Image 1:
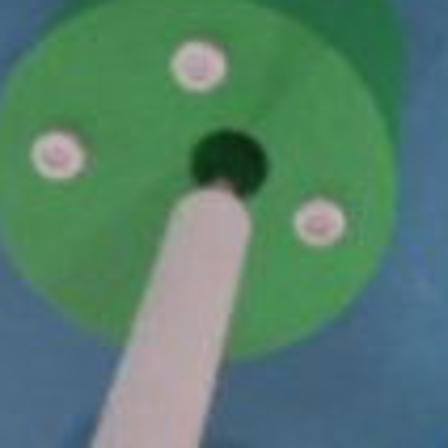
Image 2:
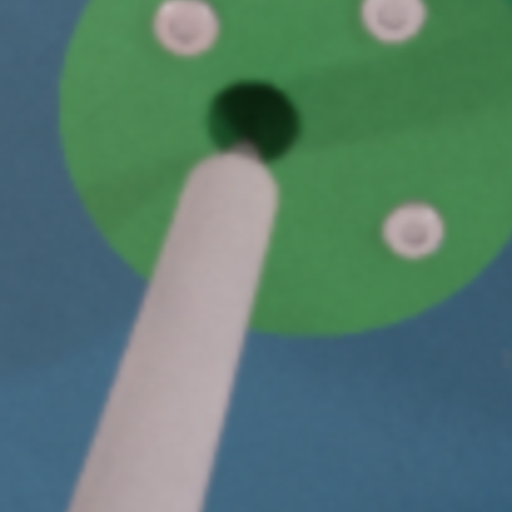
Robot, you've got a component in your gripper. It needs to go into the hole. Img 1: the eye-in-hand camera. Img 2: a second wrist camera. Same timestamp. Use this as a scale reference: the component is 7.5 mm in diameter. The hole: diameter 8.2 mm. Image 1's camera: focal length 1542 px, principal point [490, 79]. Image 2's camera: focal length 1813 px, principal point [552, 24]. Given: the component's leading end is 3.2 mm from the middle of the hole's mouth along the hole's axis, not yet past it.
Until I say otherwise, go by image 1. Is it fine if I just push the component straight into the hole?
Yes. It's lined up and straight, so push it straight in.
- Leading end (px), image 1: [224, 178]
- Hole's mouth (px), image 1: [228, 167]
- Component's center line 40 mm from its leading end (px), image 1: [161, 393]
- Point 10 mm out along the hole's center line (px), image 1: [215, 209]
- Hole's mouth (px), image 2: [252, 125]
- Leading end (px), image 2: [247, 141]
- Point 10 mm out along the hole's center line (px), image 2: [238, 174]
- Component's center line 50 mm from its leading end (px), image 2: [143, 482]
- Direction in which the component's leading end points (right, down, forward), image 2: [-0.03, -0.36, 0.93]
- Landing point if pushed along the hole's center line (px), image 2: [252, 126]
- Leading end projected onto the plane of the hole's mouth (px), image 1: [228, 165]
